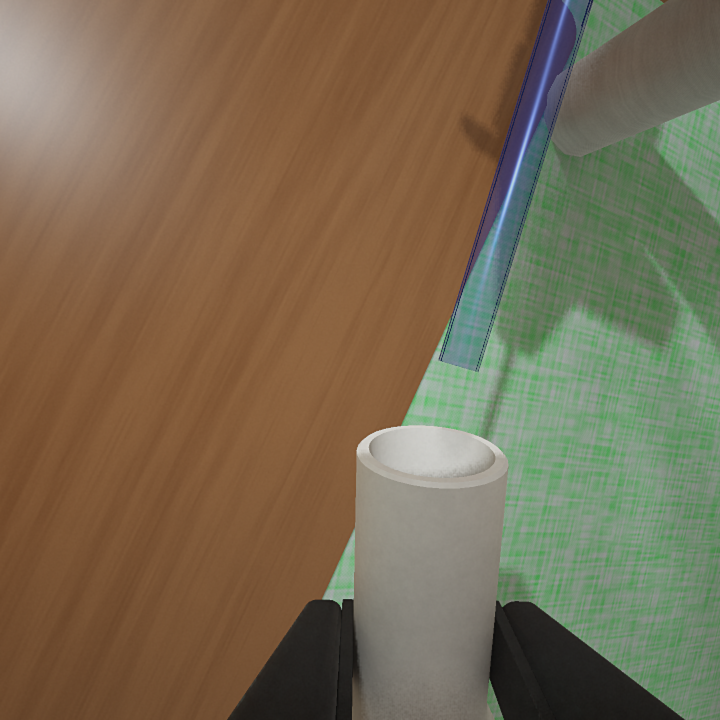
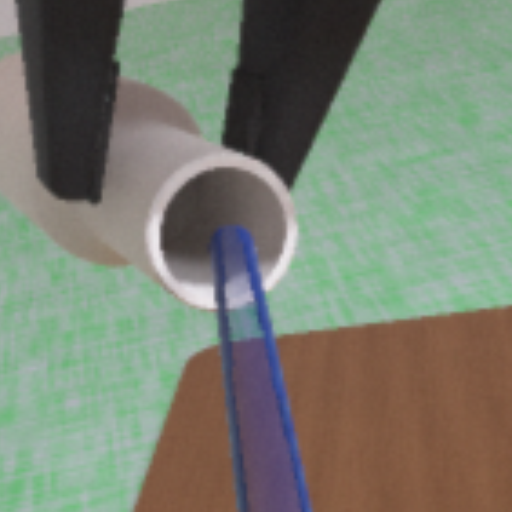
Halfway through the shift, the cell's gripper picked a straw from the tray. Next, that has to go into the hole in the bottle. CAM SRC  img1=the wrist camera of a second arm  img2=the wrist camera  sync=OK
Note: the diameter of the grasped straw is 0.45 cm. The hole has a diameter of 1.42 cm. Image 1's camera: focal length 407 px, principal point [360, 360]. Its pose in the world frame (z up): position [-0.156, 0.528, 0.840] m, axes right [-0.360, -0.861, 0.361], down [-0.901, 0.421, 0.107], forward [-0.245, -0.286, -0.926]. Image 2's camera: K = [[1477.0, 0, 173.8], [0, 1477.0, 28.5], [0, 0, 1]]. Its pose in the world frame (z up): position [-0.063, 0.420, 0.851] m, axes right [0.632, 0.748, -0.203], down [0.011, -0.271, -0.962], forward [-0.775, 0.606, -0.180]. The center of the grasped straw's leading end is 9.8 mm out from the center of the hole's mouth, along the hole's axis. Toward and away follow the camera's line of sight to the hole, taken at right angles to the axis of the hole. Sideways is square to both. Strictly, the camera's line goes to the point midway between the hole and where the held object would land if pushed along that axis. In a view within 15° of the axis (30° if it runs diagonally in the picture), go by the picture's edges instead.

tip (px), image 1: [458, 366]
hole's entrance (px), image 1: [430, 449]
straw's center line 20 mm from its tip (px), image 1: [512, 187]
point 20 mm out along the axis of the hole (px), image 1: [440, 270]
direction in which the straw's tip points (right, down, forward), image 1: [-0.28, 0.96, 0.05]
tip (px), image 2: [231, 246]
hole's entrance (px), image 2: [223, 233]
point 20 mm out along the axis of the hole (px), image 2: [292, 272]
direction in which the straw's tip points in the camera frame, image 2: [-0.01, -0.14, 0.99]
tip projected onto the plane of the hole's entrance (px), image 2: [202, 229]
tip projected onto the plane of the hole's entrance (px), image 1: [452, 450]
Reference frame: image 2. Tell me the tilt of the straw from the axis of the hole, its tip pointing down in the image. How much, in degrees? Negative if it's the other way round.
-13
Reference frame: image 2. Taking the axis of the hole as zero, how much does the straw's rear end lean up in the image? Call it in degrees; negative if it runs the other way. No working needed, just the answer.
-13
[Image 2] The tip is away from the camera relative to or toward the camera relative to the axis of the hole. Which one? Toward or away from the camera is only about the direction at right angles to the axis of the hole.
toward
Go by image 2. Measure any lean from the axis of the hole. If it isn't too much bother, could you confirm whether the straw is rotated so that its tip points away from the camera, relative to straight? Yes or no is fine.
Yes
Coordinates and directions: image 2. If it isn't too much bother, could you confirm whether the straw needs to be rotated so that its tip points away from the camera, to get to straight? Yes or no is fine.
No
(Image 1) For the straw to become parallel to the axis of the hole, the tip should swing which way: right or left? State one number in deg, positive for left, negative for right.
-13
